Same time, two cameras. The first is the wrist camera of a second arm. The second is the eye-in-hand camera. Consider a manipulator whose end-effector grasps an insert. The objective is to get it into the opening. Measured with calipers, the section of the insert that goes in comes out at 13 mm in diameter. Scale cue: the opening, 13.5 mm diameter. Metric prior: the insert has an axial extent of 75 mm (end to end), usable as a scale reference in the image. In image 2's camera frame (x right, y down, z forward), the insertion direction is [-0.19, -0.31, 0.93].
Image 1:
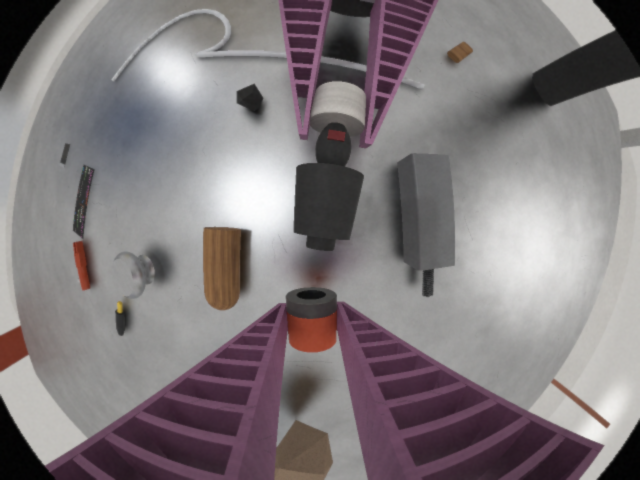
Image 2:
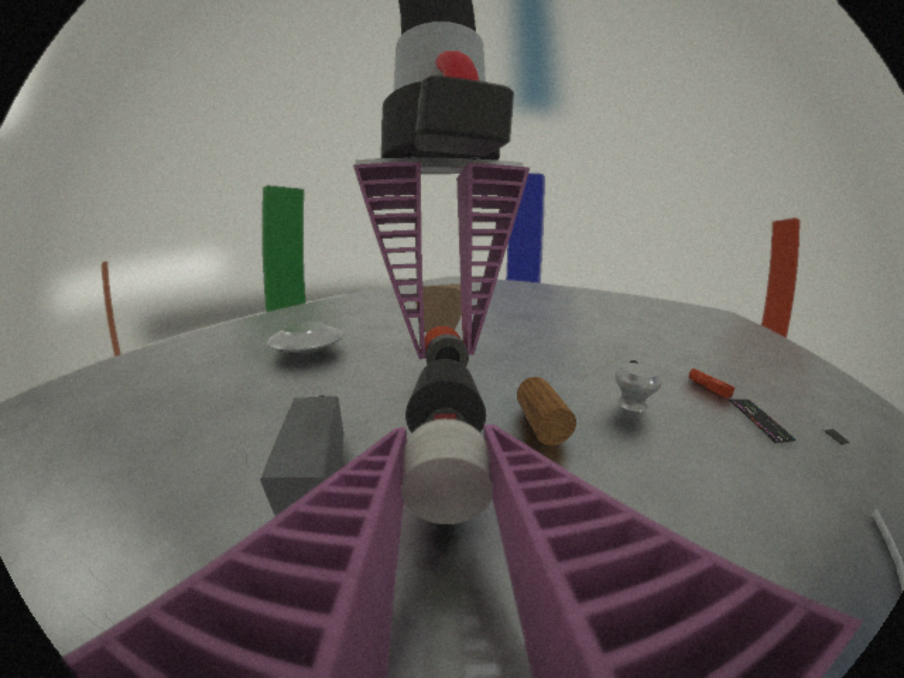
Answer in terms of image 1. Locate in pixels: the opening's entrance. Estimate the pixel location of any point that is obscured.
(311, 294)

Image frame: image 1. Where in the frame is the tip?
(319, 248)

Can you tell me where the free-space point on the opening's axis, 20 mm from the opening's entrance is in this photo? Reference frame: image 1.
(310, 251)

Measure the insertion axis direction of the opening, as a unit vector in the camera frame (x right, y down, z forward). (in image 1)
[0.01, 0.99, 0.10]

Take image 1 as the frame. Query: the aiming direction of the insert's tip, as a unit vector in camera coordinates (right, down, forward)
[-0.13, 0.99, 0.09]

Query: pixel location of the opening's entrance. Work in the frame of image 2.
(447, 358)

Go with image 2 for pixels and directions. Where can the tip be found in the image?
(445, 379)

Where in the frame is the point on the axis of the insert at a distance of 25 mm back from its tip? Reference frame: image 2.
(445, 405)

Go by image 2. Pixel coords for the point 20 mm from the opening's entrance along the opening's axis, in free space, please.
(454, 373)

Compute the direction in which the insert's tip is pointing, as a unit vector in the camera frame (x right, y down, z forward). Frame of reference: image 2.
[-0.05, -0.31, 0.95]

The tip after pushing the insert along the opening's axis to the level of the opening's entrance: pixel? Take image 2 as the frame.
(439, 363)

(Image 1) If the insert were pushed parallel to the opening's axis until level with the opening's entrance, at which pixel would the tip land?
(320, 292)

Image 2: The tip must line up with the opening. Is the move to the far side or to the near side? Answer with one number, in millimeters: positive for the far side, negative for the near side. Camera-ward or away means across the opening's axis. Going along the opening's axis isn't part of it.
-0.8

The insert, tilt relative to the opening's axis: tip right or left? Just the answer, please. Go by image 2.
right

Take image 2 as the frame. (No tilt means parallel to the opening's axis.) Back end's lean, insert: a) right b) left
b

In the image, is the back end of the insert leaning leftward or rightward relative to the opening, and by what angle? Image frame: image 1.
Rightward, 8.1°

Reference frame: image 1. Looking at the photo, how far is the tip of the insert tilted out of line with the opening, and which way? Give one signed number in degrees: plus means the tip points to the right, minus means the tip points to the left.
-8.1°
